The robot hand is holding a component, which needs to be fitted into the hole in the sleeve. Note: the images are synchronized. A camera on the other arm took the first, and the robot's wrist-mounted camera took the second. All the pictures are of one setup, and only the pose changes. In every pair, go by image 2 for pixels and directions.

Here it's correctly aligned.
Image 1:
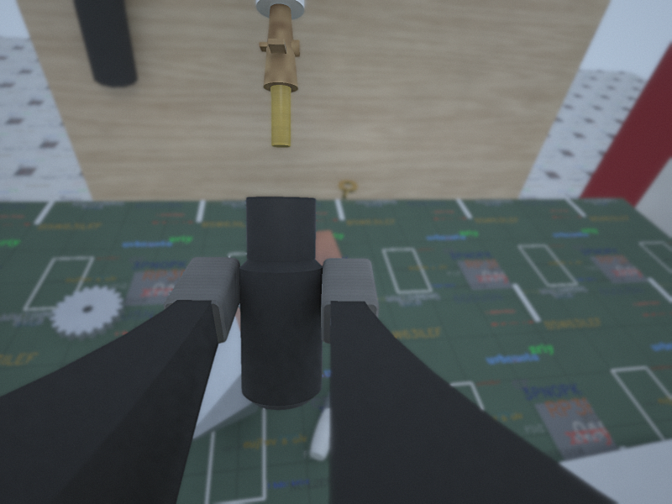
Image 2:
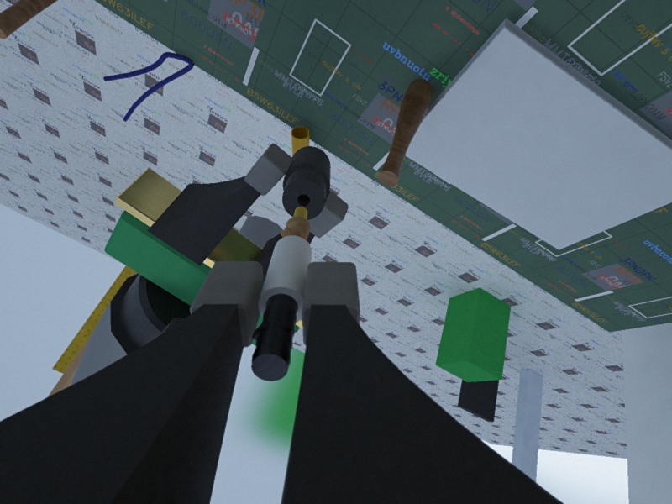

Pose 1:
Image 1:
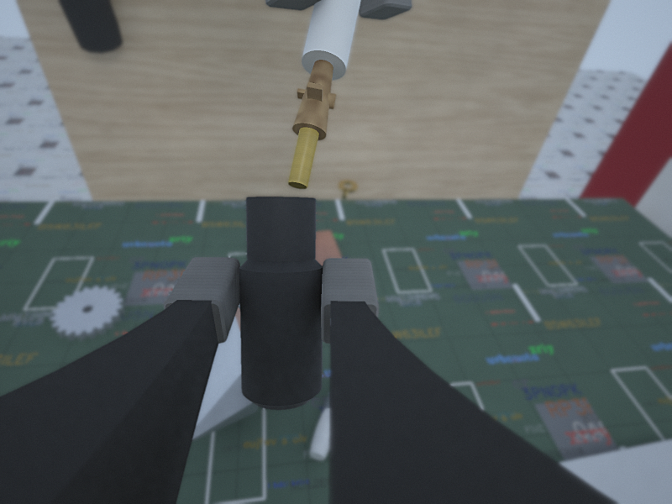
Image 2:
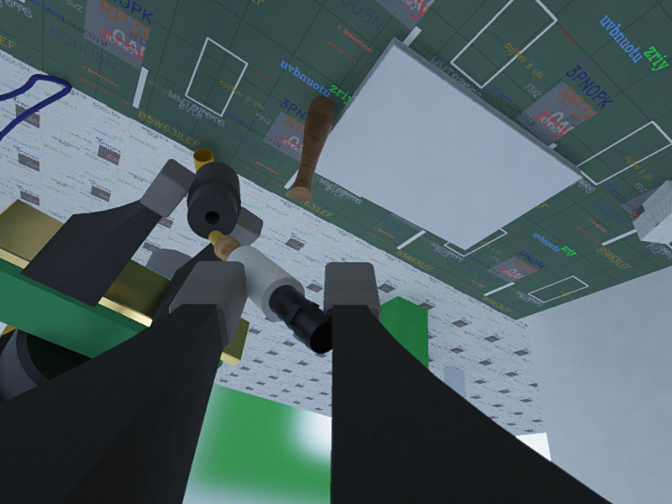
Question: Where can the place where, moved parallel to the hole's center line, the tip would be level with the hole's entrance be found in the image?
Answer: (215, 234)
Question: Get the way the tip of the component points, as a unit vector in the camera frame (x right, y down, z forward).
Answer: [-0.53, -0.29, 0.80]
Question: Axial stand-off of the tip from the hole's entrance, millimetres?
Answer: 2.2 mm

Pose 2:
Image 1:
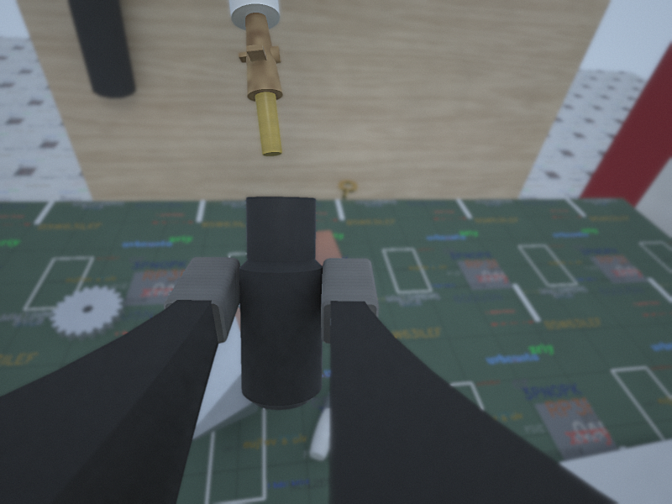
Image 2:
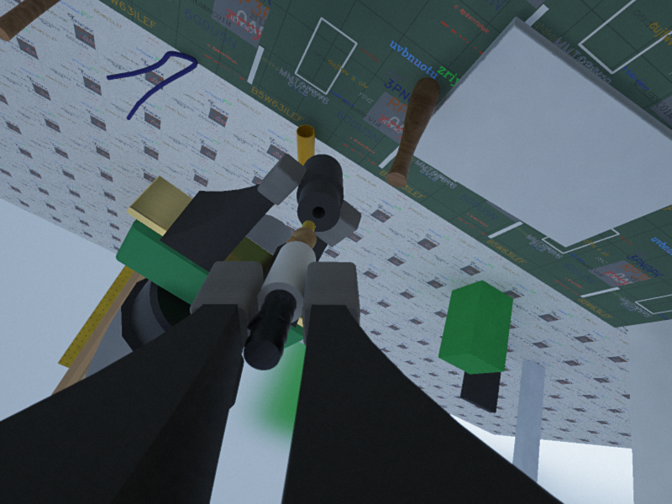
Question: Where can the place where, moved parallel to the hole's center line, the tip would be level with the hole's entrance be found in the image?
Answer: (310, 215)
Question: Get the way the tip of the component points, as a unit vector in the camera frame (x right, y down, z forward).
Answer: [0.05, -0.37, 0.93]
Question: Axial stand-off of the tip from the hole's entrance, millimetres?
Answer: 8.5 mm

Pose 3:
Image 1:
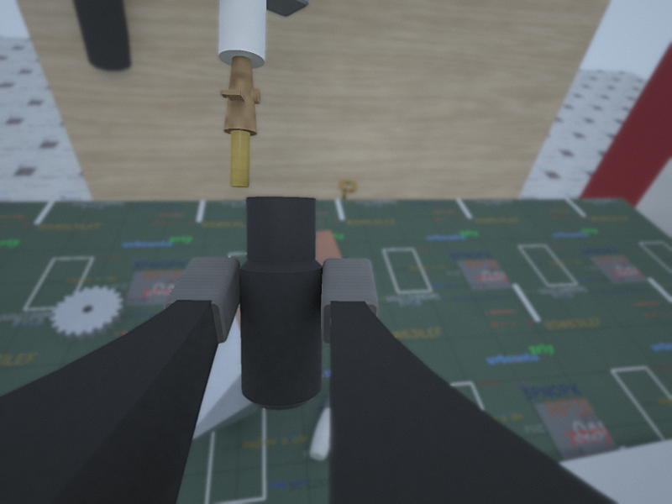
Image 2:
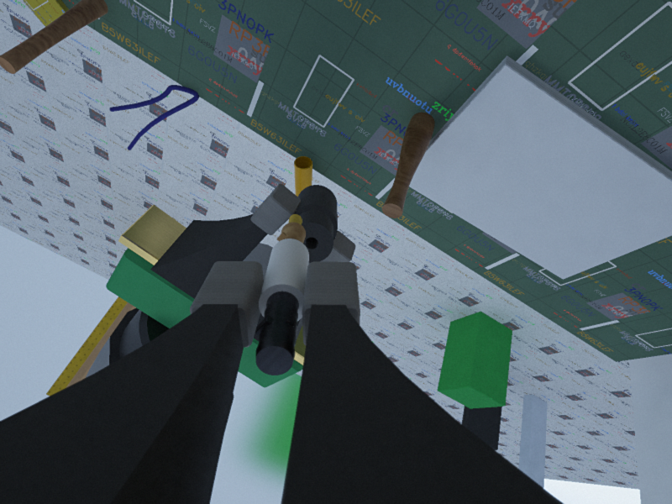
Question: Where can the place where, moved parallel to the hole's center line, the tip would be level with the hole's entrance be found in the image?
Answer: (296, 217)
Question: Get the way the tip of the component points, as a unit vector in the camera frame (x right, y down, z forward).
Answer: [-0.04, -0.42, 0.91]
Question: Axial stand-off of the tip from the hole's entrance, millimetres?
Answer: 2.4 mm

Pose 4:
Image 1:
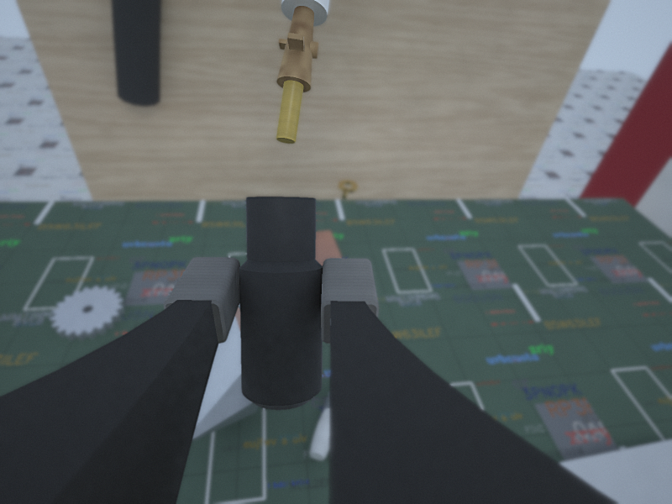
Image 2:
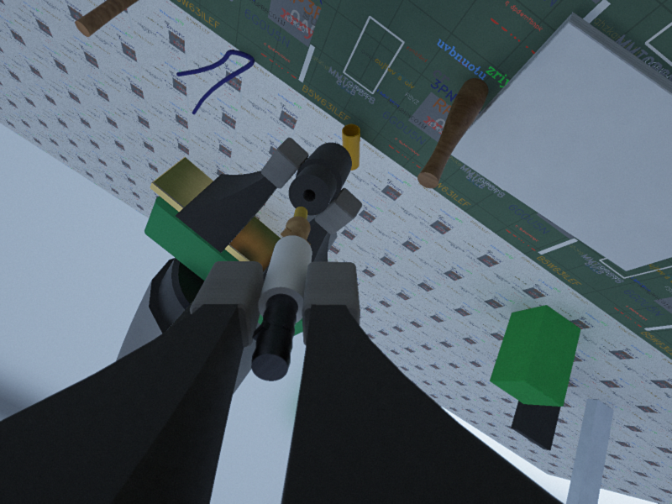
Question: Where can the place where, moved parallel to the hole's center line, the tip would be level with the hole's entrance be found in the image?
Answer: (309, 199)
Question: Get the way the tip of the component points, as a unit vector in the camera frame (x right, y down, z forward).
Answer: [0.00, -0.47, 0.88]
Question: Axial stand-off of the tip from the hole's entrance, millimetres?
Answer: 11.5 mm

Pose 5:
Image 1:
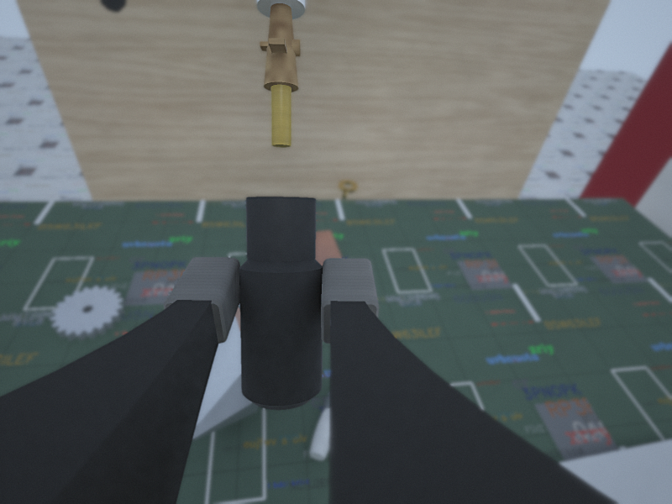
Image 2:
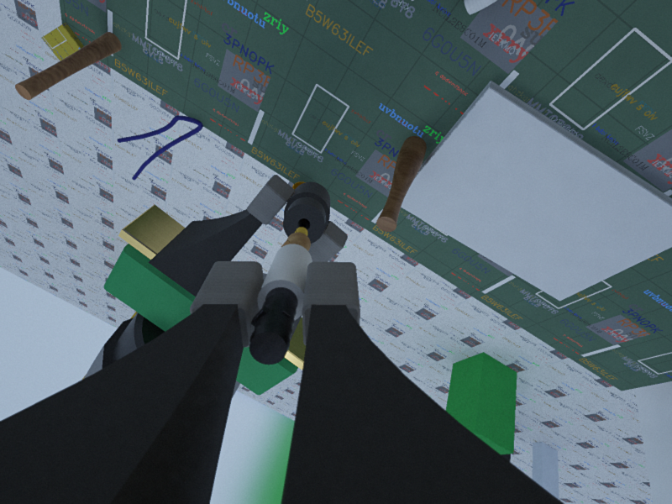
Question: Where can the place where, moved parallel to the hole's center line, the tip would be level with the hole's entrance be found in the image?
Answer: (304, 224)
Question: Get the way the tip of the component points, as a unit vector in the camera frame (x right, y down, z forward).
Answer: [0.00, -0.32, 0.95]
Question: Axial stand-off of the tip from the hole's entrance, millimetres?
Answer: 10.6 mm
